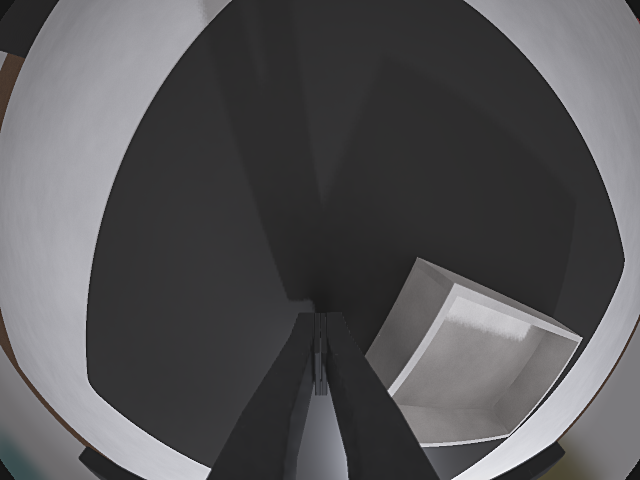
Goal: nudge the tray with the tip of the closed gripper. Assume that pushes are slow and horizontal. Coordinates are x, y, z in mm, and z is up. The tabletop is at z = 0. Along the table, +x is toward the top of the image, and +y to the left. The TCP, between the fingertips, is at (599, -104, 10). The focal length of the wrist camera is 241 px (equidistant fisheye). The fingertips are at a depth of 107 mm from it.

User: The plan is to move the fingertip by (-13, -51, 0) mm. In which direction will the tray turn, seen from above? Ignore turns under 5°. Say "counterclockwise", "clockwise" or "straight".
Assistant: straight

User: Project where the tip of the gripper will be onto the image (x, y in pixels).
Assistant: (418, 348)
